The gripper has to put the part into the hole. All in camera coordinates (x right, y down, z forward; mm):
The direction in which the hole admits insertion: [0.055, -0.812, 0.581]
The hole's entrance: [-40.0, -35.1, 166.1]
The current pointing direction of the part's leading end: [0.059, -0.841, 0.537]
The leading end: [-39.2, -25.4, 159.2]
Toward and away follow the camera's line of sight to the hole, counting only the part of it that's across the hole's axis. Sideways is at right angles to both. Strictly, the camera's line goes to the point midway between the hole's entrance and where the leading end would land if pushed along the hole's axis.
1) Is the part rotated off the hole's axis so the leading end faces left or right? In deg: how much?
Left, 1°
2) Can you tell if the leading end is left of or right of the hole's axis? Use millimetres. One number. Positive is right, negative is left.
1.4
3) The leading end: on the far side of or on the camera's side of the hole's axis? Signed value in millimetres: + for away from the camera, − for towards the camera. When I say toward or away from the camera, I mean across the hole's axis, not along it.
-0.6
